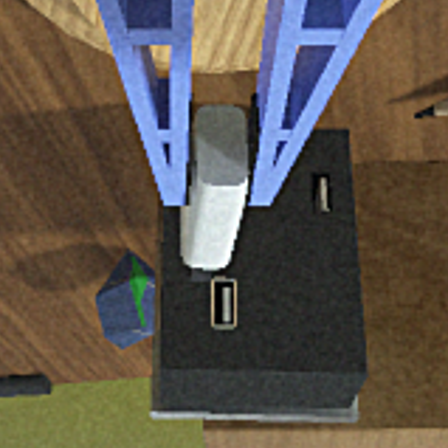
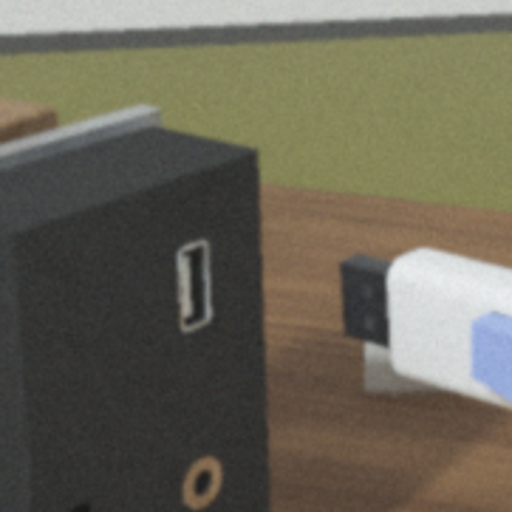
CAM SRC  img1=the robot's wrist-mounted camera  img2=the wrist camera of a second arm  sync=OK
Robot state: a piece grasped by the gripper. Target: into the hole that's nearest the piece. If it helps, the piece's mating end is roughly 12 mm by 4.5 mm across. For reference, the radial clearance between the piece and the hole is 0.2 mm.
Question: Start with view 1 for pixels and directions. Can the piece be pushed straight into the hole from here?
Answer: Not yet. Tilt the piece's back end 3° left, pivoting on its tip. Shift the piece 6.7 mm right and 2.7 mm to the far side. Then push it straight in.
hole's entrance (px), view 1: [223, 302]
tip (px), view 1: [199, 258]
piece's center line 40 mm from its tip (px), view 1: [220, 150]
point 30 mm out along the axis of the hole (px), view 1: [232, 240]
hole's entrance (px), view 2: [194, 286]
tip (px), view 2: [350, 294]
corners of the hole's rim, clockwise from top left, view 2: [181, 252], [204, 243], [207, 319], [184, 328]
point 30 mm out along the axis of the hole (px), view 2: [344, 327]
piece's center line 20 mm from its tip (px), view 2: [452, 322]
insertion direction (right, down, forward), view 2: [-0.84, -0.16, 0.51]
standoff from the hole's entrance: 25.5 mm
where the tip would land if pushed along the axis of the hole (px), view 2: [225, 261]
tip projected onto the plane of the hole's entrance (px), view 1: [195, 309]
